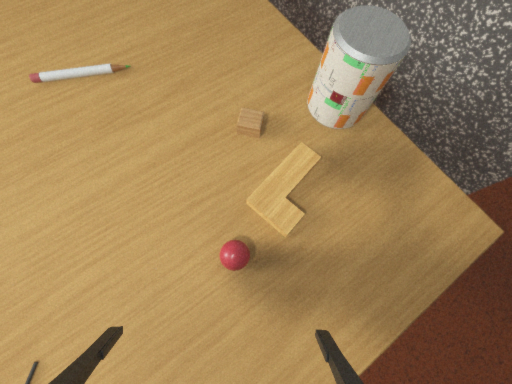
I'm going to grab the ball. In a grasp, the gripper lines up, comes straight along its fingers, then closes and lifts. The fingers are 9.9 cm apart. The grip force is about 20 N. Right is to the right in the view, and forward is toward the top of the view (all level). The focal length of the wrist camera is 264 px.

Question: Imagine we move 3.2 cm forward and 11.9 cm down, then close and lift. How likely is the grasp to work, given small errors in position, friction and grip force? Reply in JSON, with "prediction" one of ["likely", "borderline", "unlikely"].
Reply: {"prediction": "unlikely"}

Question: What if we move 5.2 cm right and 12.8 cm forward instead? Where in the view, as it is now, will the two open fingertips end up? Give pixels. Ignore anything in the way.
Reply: [232, 120] and [374, 127]
